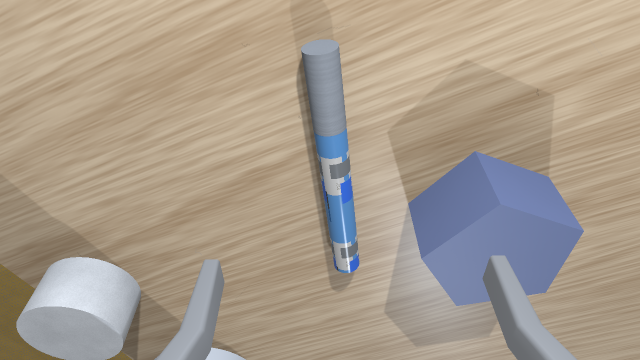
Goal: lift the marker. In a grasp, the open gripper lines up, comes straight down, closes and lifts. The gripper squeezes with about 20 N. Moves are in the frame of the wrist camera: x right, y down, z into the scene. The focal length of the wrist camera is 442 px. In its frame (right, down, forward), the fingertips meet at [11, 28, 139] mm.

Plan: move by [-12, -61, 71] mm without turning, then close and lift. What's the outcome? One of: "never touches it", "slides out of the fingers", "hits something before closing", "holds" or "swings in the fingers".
holds
